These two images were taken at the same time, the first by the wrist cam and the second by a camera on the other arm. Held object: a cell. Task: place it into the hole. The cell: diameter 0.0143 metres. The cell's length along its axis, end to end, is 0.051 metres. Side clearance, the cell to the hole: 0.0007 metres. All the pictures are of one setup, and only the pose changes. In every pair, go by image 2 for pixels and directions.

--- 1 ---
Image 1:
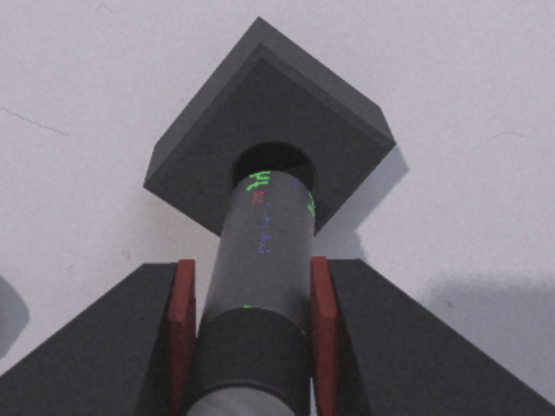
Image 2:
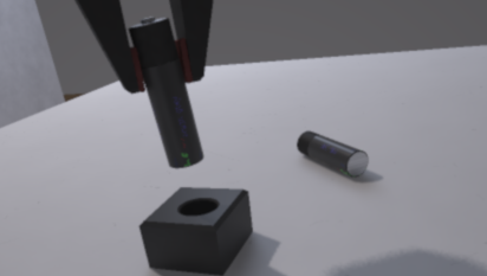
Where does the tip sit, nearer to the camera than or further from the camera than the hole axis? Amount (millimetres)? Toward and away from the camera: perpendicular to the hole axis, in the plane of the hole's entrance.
further, 4.1 mm
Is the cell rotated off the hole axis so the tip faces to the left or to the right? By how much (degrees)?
right, 5°
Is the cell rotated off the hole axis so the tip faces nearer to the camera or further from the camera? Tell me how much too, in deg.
0°
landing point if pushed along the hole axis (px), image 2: (194, 203)

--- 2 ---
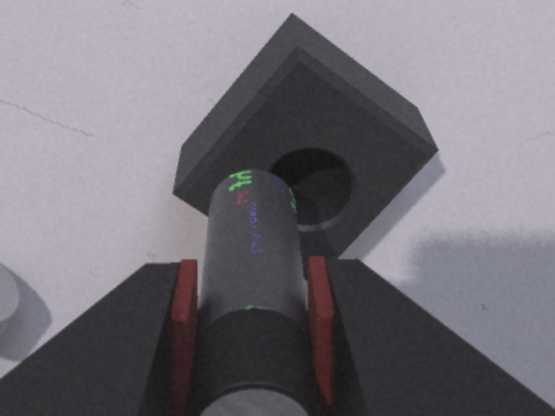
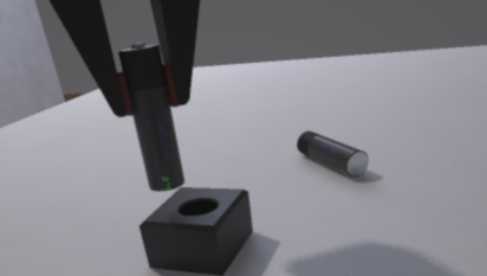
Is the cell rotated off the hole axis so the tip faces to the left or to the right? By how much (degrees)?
0°
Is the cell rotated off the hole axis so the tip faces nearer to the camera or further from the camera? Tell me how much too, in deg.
nearer, 2°
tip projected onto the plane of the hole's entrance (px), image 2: (172, 209)

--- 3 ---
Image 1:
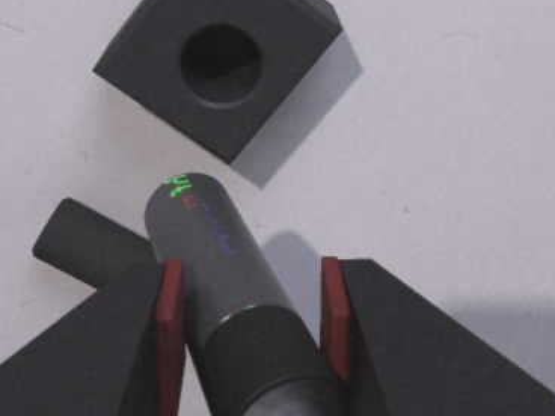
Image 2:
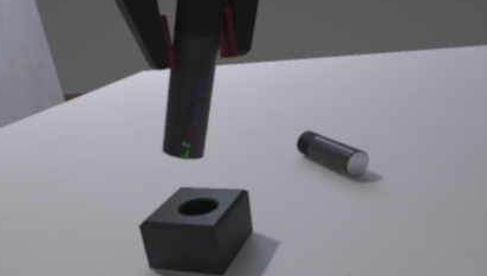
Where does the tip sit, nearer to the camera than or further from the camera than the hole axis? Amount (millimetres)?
nearer, 16.5 mm
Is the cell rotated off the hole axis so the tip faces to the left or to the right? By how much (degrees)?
left, 17°
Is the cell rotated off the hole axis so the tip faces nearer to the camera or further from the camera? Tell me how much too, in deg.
nearer, 2°
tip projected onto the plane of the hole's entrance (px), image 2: (196, 225)

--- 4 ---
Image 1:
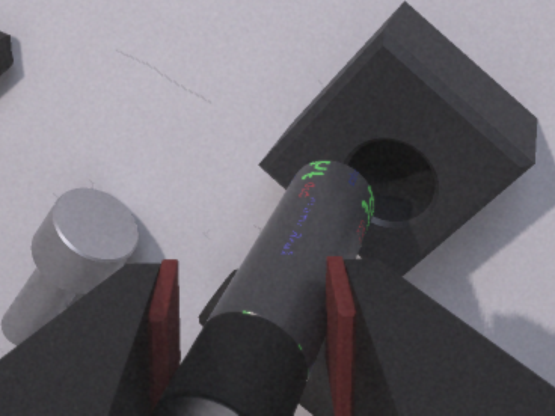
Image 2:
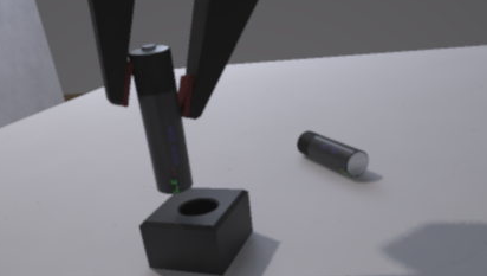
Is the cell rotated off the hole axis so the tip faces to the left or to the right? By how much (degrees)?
0°
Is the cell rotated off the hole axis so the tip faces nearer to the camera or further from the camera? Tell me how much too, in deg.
further, 4°
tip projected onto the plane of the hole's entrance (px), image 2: (179, 209)

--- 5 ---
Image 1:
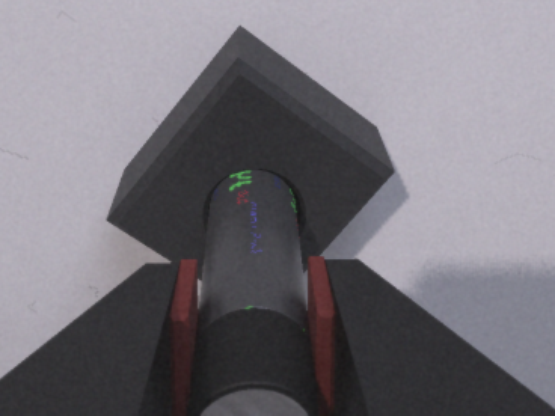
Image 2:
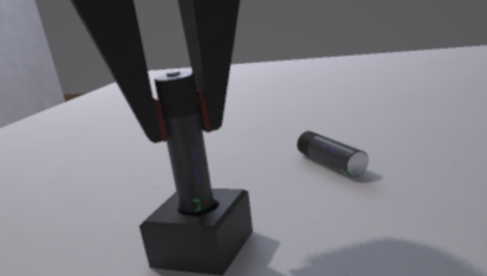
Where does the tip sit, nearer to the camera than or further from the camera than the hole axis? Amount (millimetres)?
further, 1.6 mm
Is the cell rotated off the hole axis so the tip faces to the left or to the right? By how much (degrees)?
0°
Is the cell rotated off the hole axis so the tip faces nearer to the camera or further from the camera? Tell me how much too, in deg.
0°
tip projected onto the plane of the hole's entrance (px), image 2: (196, 205)
